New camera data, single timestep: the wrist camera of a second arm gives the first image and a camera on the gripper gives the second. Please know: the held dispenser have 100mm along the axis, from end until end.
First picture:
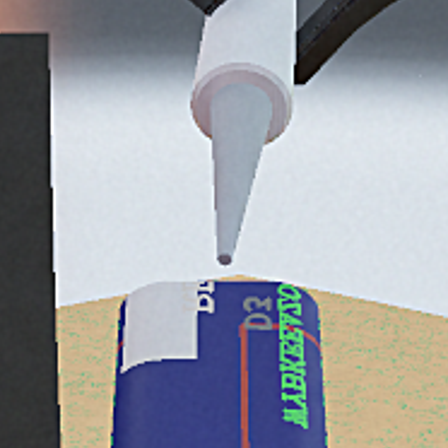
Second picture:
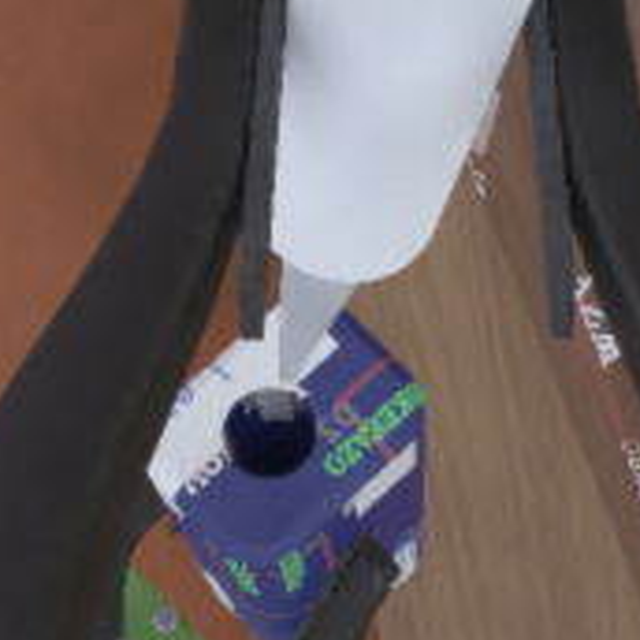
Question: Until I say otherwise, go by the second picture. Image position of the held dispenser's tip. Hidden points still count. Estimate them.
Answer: x=287, y=374
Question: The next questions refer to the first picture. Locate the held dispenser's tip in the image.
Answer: x=224, y=259
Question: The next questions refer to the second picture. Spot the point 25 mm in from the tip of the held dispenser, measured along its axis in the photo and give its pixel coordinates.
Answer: x=314, y=288
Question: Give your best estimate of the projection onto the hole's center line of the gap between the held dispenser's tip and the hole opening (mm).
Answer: 19
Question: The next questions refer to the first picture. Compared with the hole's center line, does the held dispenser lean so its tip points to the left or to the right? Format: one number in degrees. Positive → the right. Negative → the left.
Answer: -4
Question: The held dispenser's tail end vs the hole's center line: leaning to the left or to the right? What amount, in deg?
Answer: 4° right
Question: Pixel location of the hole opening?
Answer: x=217, y=343
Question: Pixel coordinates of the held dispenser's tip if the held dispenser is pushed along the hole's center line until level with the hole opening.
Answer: x=225, y=361
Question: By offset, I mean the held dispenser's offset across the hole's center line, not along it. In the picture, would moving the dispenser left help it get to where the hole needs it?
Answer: Yes
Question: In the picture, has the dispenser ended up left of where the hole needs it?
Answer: No
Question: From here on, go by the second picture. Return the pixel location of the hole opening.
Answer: x=269, y=433
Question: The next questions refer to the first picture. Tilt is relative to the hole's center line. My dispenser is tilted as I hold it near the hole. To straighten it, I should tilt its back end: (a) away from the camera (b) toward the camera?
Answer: b
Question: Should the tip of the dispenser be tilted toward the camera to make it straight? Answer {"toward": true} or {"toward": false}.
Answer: {"toward": false}
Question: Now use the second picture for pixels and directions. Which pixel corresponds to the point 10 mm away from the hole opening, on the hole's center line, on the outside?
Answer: x=263, y=411
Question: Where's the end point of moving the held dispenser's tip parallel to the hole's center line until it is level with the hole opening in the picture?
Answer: x=297, y=418
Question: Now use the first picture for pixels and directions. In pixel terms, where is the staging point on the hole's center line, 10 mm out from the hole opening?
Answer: x=217, y=288
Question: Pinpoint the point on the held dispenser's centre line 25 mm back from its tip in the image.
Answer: x=234, y=170
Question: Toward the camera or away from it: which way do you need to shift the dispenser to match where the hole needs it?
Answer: Toward
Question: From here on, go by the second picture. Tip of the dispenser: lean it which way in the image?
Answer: Right
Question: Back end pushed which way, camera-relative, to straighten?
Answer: Toward the camera.
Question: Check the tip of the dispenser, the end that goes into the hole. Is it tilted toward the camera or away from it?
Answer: Toward the camera
